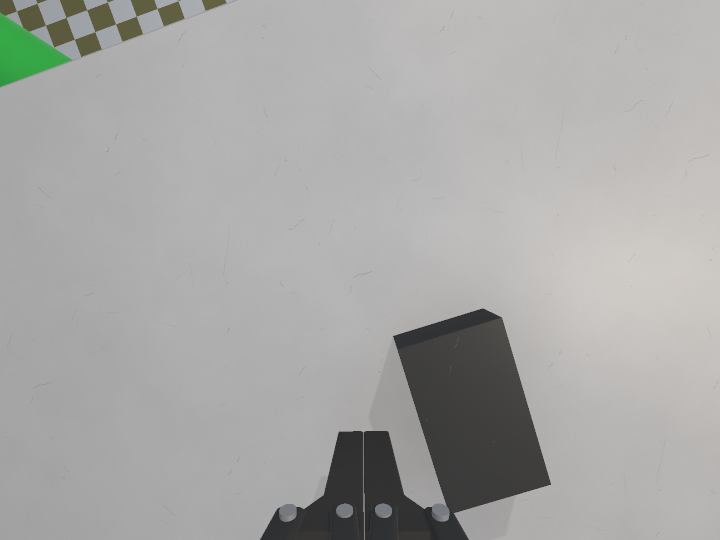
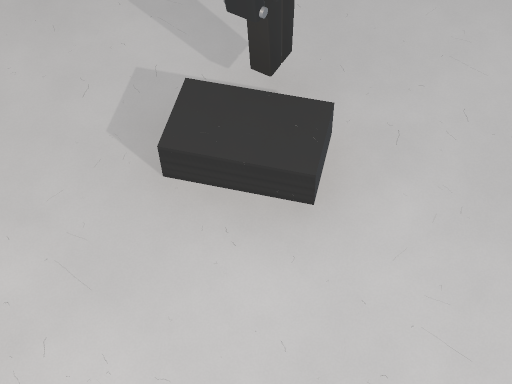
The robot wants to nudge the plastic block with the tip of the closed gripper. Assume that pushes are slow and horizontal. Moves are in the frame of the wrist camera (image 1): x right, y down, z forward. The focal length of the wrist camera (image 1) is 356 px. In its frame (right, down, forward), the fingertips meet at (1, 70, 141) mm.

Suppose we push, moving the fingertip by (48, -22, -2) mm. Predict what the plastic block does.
It slides, and turns clockwise by about 25° (seen from above).

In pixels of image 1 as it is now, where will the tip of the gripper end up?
(485, 390)
